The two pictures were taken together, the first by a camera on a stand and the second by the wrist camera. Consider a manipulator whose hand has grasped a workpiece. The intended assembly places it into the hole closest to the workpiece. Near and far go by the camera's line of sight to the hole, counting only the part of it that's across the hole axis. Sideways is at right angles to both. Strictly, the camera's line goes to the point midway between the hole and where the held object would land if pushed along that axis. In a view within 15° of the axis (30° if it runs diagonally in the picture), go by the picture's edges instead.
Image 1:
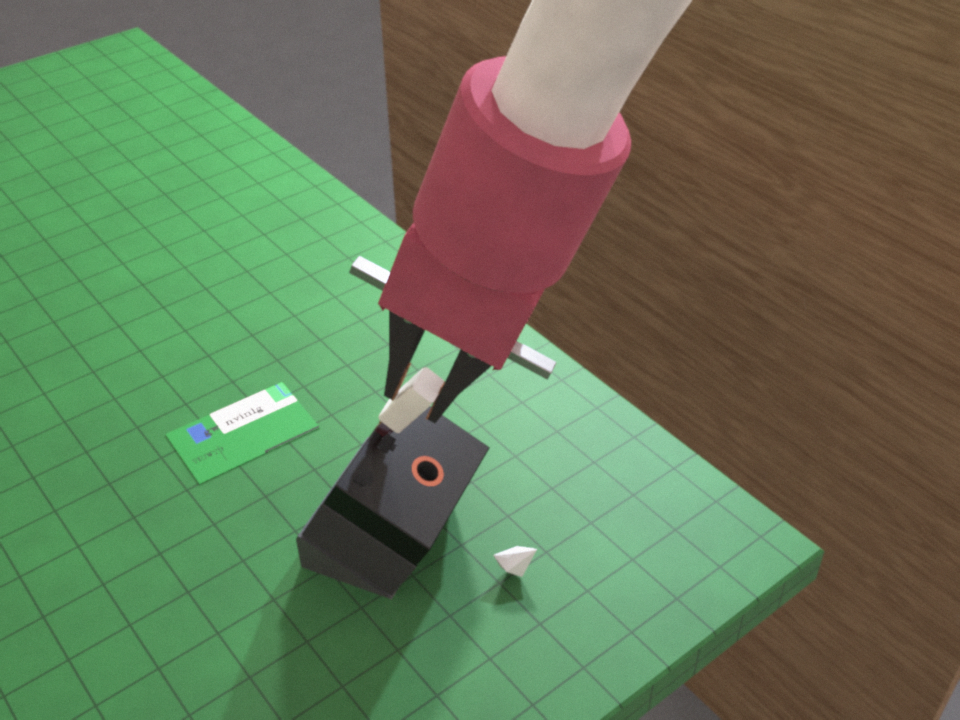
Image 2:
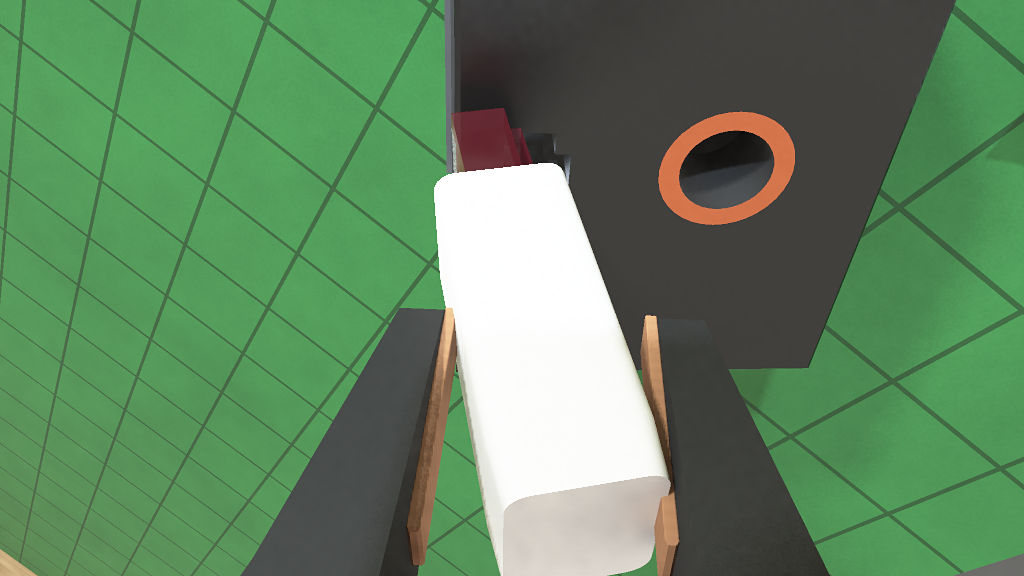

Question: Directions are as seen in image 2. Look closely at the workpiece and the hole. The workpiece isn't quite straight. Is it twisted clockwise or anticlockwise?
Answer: anticlockwise
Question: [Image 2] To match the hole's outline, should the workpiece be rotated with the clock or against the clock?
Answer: with
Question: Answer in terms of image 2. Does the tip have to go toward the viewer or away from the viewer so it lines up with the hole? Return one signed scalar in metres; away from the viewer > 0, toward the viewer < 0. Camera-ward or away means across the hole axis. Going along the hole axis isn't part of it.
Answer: 0.0065
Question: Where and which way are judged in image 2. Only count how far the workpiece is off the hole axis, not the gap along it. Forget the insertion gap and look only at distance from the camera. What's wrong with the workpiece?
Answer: Too close to the camera.
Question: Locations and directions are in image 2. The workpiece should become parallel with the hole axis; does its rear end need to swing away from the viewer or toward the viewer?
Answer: Toward
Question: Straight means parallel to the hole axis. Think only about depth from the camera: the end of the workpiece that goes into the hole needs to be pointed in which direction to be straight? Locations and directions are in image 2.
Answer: Away from the camera
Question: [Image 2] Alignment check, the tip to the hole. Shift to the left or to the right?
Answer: Right
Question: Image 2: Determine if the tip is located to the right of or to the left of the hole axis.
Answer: Left
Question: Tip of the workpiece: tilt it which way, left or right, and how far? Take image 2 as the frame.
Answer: 7.6° to the right
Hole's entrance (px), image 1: x=386, y=443
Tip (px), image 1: x=383, y=426
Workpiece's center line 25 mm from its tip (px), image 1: x=402, y=408
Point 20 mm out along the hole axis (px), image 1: x=399, y=424
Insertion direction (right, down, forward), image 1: [-0.41, 0.55, 0.73]
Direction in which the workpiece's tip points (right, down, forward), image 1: [-0.49, 0.43, 0.75]
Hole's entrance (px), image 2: x=528, y=170
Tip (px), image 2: x=478, y=147
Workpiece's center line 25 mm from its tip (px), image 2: x=515, y=286
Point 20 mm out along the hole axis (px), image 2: x=539, y=267
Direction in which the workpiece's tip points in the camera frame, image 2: [-0.19, -0.71, 0.68]
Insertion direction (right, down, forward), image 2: [-0.05, -0.68, 0.73]
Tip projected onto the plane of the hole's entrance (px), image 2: x=477, y=133
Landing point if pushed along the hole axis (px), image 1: x=381, y=429
